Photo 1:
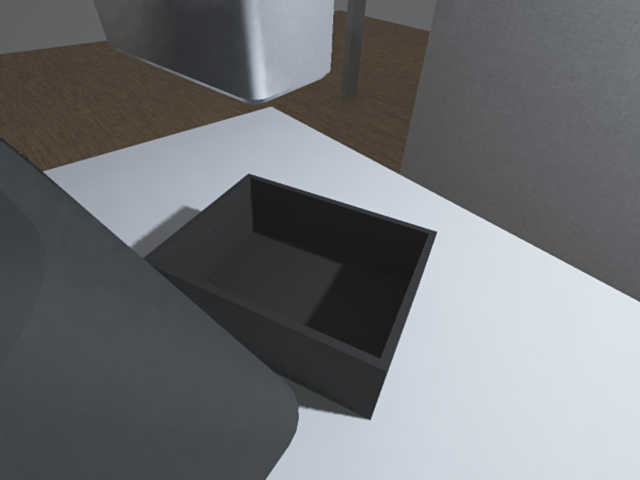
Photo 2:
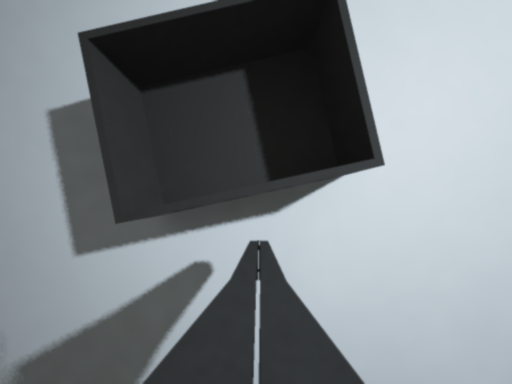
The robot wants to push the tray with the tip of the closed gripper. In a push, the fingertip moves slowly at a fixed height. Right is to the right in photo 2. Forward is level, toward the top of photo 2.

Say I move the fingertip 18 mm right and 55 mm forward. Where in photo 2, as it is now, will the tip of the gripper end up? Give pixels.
(293, 141)

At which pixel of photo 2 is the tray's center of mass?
(235, 120)

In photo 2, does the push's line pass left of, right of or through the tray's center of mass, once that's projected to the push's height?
Right of it

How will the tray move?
It slides, and turns counterclockwise by about 20° (seen from above).

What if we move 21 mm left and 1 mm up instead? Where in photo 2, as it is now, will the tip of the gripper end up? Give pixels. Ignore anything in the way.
(218, 247)

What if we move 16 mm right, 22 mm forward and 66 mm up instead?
(331, 214)

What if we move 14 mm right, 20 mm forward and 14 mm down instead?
(282, 206)

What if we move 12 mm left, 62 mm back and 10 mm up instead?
(232, 383)
